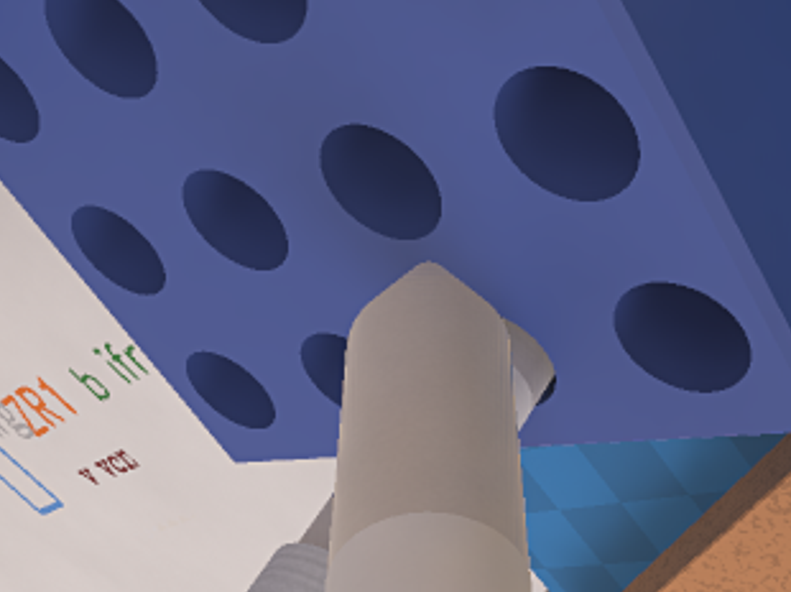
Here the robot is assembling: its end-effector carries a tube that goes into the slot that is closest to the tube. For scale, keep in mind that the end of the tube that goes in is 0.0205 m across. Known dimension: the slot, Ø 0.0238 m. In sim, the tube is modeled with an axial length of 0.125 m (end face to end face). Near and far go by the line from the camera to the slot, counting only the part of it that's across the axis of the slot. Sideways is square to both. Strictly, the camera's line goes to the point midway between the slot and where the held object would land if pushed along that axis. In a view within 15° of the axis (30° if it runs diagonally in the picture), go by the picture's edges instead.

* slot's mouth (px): (565, 136)
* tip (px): (428, 278)
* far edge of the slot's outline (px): (531, 180)
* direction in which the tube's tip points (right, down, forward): [0.00, -0.61, 0.79]
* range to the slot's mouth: 21.0 cm
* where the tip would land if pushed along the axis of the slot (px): (542, 127)
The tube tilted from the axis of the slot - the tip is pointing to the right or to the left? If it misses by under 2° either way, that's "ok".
left
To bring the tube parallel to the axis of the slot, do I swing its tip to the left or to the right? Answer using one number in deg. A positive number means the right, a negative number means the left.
18
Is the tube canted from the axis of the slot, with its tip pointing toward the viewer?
no
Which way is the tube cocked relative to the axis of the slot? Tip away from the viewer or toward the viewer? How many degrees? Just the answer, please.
away, 28°
